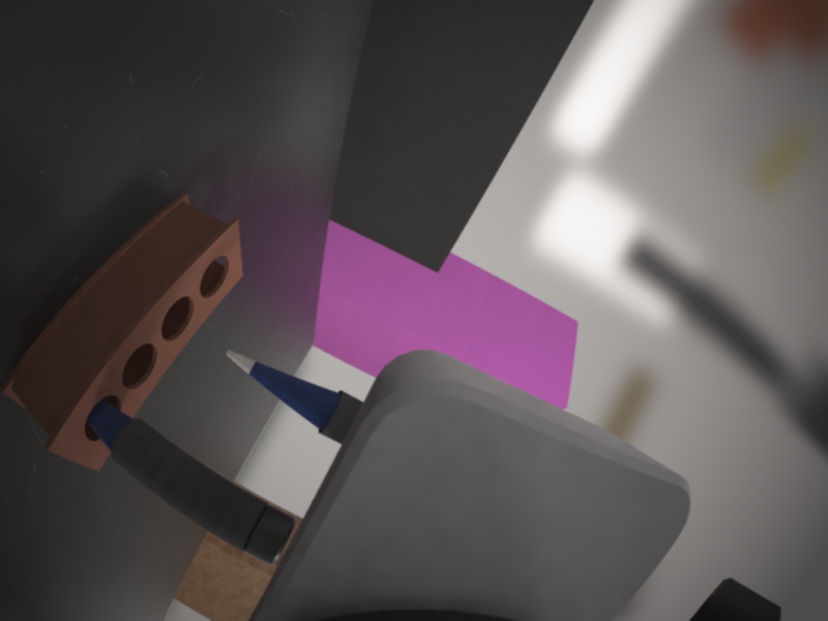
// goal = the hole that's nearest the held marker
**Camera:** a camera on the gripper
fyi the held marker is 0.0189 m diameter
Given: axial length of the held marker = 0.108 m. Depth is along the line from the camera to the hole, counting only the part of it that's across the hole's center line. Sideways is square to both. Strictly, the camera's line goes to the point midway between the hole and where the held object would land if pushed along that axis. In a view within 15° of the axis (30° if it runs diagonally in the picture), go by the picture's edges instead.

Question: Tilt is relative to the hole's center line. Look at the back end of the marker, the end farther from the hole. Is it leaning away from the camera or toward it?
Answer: Away
